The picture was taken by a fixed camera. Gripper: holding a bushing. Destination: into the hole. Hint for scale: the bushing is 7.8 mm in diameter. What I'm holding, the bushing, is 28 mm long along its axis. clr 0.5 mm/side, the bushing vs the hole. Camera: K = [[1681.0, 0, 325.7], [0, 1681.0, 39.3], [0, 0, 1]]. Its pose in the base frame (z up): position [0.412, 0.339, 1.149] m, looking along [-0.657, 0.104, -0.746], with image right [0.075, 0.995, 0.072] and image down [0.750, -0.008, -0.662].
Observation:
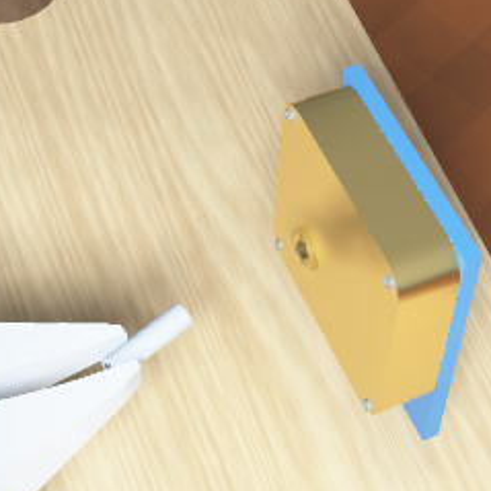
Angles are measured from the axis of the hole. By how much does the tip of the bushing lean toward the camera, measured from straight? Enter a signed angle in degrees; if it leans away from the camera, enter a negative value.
-9°
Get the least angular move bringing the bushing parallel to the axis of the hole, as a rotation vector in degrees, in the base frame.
[-1, 0, -18]
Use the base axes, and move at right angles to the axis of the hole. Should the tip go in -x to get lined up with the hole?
Yes
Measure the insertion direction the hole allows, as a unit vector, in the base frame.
[-0.37, 0.93, 0.00]
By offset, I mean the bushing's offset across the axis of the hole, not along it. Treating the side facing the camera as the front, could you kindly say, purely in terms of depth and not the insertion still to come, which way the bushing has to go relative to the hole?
Toward the back
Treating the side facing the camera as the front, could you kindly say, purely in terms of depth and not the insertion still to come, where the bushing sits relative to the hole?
In front of it
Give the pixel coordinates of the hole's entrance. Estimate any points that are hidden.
(301, 250)
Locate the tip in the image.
(183, 314)
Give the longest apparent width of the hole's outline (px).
29 px
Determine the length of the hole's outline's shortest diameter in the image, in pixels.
8 px
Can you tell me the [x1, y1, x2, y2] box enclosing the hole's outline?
[295, 237, 307, 264]
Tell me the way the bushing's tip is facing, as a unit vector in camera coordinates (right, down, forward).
[0.72, -0.49, 0.49]
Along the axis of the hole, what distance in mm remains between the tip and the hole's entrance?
42 mm
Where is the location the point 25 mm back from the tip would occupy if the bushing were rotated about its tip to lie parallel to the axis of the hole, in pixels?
(103, 344)
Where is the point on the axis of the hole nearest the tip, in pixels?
(173, 297)
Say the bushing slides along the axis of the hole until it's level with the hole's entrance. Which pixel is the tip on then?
(311, 267)
